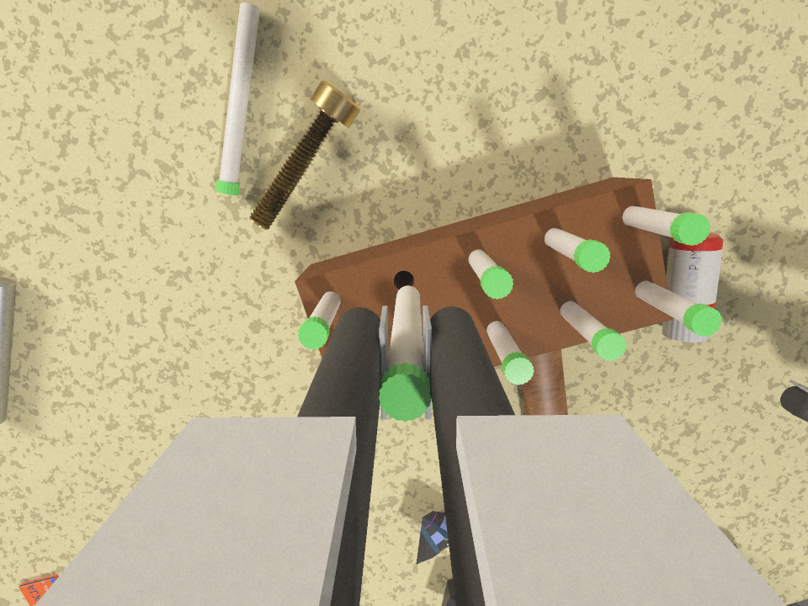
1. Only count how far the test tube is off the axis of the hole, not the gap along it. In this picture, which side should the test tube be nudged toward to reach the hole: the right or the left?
It should be nudged toward the left.
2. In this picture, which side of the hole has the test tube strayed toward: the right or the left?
It has strayed toward the right.
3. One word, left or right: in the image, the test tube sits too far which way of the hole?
right
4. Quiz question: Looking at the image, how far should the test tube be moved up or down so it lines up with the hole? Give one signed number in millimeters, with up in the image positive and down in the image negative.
-3.2 mm
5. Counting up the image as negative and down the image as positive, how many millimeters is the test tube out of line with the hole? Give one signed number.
-3.2 mm
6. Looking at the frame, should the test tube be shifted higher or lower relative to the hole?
Lower
